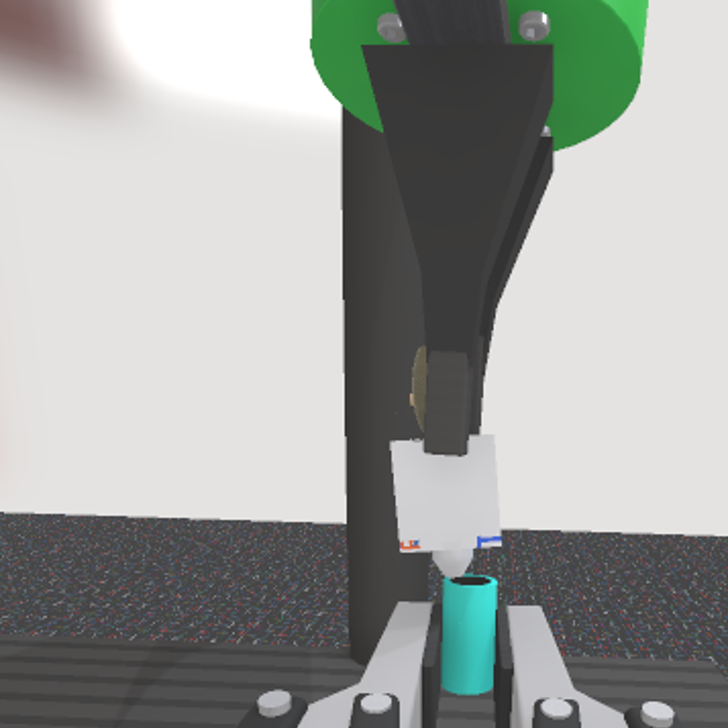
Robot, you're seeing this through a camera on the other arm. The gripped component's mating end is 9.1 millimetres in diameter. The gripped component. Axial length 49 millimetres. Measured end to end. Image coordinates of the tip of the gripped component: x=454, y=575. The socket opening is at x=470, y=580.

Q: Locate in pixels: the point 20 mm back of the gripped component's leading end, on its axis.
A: x=447, y=485
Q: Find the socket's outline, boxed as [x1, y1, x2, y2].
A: [449, 575, 491, 585]
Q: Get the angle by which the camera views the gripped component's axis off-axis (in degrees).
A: 77 degrees
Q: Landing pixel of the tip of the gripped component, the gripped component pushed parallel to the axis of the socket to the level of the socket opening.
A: x=454, y=580
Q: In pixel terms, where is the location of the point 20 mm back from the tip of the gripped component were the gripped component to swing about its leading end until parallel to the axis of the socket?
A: x=456, y=484
